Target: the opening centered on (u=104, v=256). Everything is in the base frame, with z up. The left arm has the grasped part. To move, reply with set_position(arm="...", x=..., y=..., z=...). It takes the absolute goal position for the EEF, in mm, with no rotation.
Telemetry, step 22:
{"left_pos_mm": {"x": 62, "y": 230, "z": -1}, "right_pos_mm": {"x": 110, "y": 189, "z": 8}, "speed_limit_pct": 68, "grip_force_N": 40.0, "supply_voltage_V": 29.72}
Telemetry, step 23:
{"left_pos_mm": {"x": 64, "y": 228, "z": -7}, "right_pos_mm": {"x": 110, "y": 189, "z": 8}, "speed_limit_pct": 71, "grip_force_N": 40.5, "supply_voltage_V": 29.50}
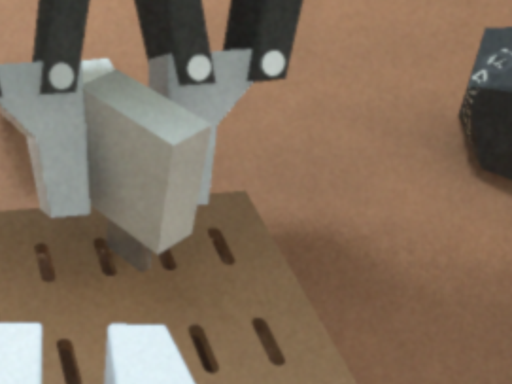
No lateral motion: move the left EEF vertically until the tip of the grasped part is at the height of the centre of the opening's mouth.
set_position(arm="left", x=64, y=228, z=-7)
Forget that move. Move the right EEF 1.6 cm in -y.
set_position(arm="right", x=110, y=173, z=8)
